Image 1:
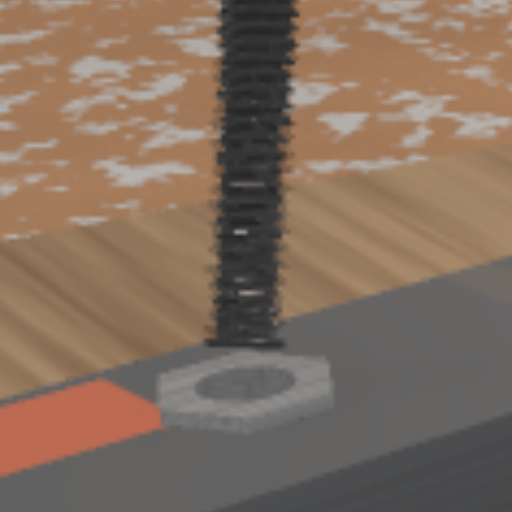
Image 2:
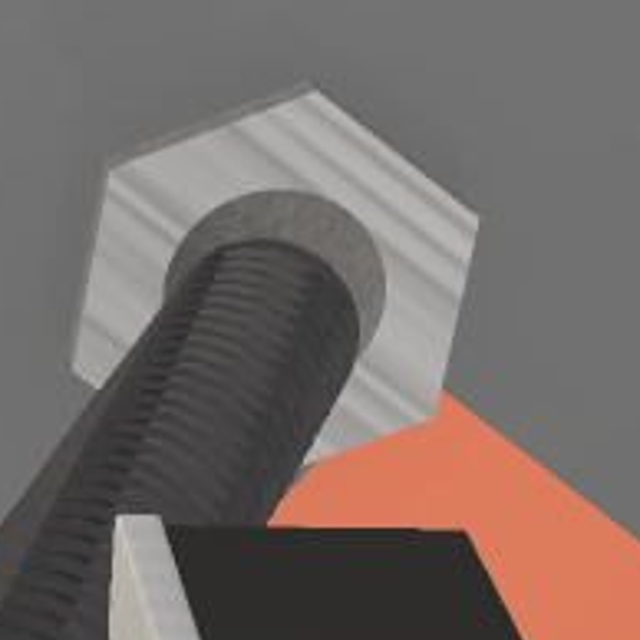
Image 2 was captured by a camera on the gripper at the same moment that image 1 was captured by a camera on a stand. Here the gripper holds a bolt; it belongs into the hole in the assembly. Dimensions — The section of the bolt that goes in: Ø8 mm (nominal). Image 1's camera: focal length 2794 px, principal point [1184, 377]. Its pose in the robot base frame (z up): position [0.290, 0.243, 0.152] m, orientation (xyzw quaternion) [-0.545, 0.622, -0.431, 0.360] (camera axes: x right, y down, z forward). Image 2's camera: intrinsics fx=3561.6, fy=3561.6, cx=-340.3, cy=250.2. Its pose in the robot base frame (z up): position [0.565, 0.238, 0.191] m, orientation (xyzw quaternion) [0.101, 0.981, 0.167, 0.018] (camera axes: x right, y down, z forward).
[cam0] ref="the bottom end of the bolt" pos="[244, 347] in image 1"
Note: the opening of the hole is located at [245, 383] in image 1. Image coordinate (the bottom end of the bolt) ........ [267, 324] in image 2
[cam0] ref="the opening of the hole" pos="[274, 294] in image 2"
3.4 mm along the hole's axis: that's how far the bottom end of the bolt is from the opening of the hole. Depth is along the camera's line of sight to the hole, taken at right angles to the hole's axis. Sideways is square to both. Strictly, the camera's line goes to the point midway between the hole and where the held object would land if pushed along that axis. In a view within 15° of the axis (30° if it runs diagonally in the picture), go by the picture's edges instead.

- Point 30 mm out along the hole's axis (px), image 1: [212, 82]
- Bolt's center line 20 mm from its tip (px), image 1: [253, 139]
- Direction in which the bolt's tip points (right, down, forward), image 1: [-0.04, 1.00, 0.01]
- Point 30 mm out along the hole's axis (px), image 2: [415, 596]
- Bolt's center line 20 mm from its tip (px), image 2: [151, 503]
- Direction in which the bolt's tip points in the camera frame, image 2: [0.36, -0.31, 0.88]
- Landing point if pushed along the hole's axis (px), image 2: [254, 295]
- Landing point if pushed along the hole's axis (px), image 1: [248, 380]
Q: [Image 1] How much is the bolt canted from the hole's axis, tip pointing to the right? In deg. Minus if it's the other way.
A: -8
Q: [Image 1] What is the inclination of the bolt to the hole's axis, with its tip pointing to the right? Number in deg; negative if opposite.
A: -8
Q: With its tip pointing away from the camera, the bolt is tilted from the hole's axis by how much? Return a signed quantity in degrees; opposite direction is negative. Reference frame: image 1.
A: -20
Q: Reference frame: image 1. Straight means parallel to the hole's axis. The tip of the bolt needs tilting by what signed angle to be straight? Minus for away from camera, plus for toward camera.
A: -20°
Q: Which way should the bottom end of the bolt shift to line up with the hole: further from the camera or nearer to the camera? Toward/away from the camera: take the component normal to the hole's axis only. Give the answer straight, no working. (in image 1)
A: Nearer
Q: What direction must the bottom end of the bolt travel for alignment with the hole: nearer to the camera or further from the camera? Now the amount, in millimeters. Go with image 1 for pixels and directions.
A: 0.8 mm nearer
